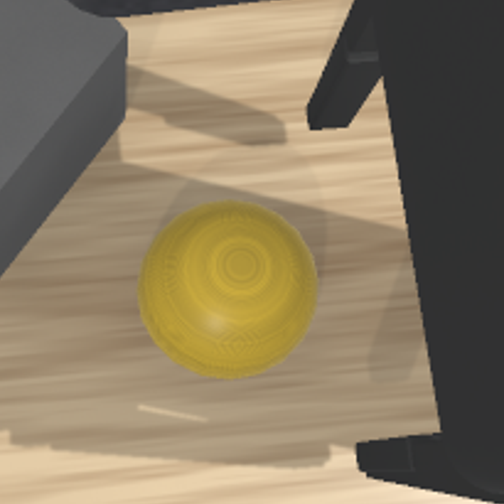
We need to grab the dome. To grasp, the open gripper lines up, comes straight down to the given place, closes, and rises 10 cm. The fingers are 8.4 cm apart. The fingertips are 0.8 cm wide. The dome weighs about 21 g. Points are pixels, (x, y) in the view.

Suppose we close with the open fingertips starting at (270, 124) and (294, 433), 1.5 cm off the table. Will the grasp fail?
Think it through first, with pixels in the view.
Way in: clear.
The fingers overlap it by 0.9 cm from their tips.
They meet a corner or a slope.
That's too steep for friction to hold.
Answer: Yes.
